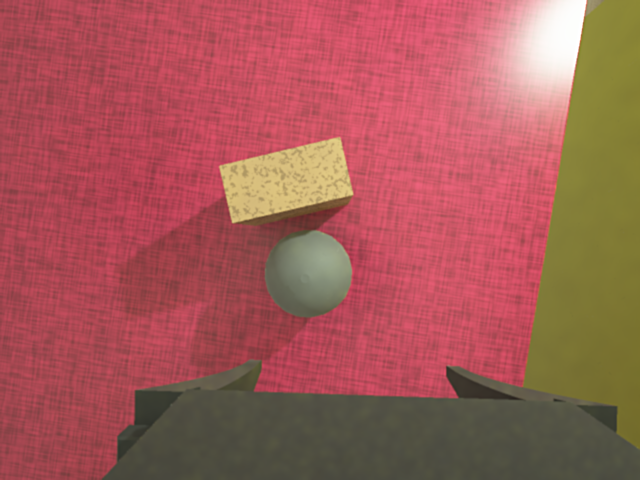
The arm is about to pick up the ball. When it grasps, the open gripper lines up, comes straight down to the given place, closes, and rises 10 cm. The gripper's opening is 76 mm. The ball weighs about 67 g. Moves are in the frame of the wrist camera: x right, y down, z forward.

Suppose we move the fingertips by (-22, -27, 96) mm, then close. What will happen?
It's held firmly, and lifts cleanly.
